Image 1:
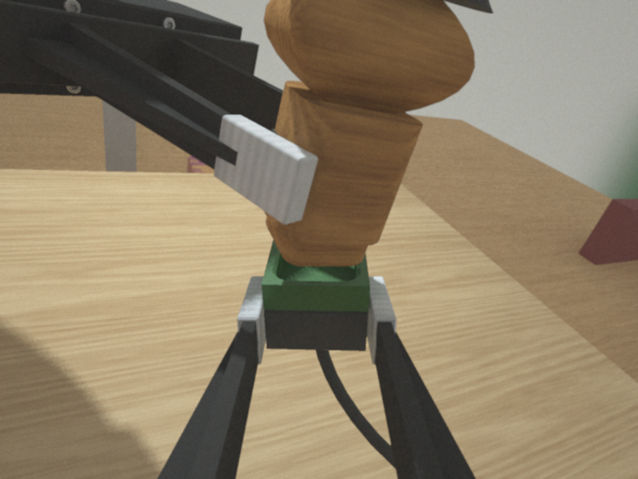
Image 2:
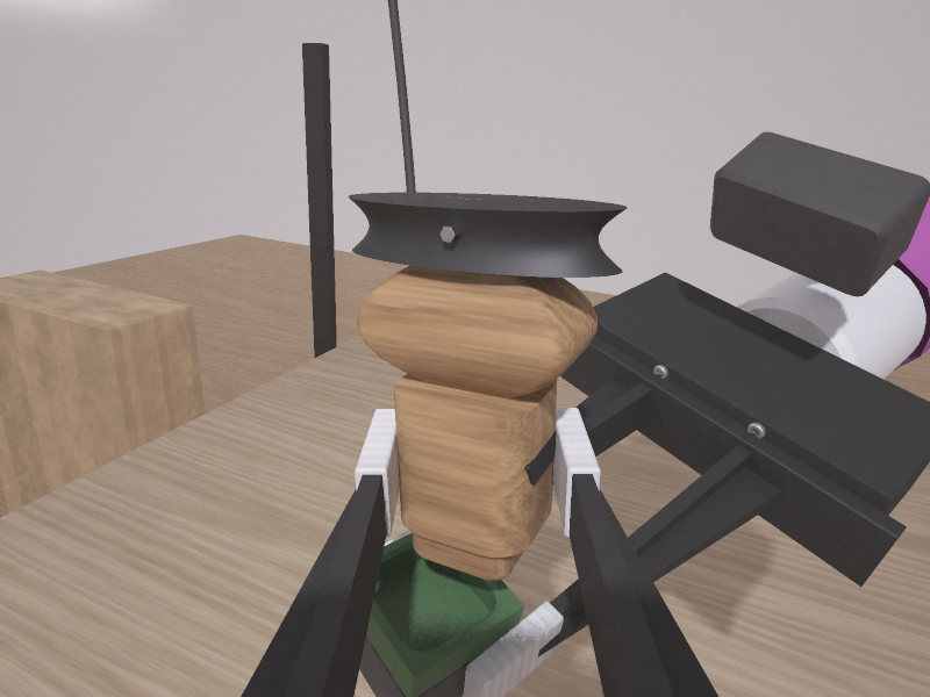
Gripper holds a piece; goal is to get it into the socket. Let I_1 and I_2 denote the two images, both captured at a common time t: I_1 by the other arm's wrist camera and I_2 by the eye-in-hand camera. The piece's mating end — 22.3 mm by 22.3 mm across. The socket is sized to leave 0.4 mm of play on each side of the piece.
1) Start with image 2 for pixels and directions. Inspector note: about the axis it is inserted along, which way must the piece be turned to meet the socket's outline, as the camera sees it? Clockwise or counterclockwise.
clockwise

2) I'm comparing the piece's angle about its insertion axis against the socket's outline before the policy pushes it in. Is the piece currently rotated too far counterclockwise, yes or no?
Yes.

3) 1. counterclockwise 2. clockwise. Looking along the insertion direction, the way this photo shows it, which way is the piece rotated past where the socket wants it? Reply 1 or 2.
1

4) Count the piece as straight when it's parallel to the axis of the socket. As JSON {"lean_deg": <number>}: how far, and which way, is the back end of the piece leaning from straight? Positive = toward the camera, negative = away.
{"lean_deg": -10}

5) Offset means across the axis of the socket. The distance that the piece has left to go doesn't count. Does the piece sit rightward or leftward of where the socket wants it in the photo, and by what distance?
Rightward, 7.4 mm

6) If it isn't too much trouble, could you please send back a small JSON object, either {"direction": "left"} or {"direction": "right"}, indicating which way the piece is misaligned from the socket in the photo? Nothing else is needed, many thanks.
{"direction": "right"}

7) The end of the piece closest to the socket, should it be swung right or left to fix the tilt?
It should be swung left.

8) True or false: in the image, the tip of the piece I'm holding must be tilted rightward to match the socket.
False

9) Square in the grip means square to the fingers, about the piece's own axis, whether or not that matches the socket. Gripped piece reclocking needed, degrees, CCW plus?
+26°

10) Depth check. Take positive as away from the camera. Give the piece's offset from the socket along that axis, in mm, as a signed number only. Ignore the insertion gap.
+6.7

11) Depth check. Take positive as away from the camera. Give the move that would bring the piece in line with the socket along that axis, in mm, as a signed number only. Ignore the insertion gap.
-6.7
